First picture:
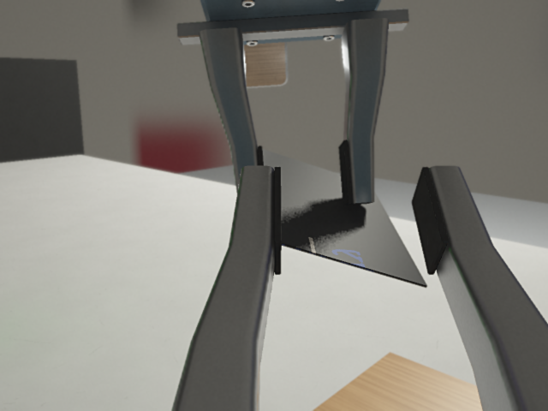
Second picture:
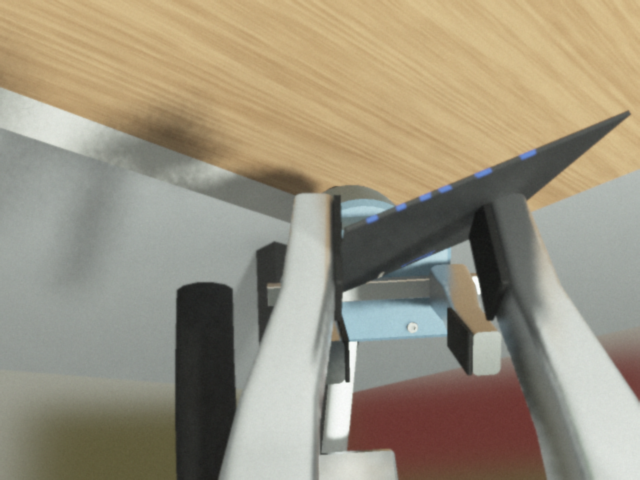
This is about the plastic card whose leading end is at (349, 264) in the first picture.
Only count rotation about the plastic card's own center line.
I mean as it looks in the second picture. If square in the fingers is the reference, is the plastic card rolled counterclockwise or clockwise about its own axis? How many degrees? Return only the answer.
Counterclockwise, 23°
